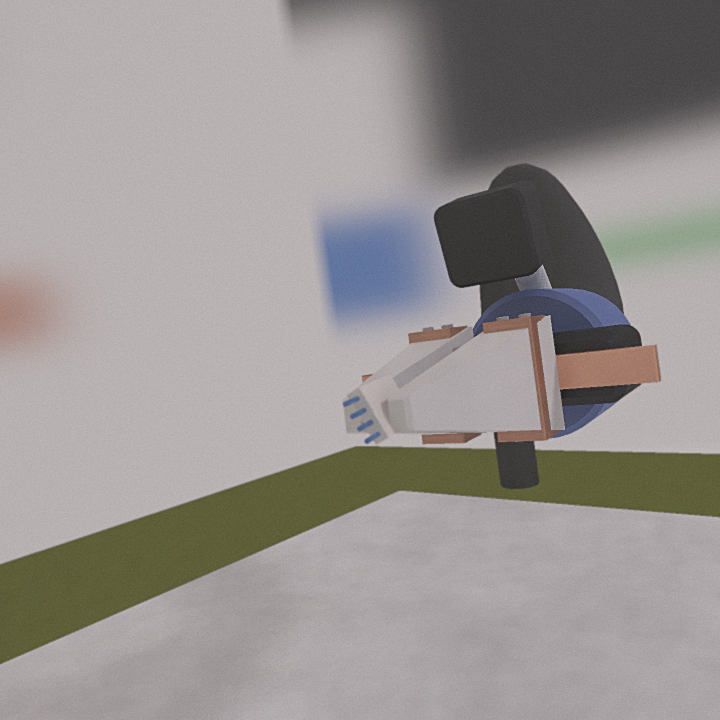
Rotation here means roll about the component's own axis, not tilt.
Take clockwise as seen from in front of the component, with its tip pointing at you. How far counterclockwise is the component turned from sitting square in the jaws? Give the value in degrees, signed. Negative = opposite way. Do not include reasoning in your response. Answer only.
23
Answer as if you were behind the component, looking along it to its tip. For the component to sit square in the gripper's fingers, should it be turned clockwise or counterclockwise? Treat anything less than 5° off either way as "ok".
counterclockwise
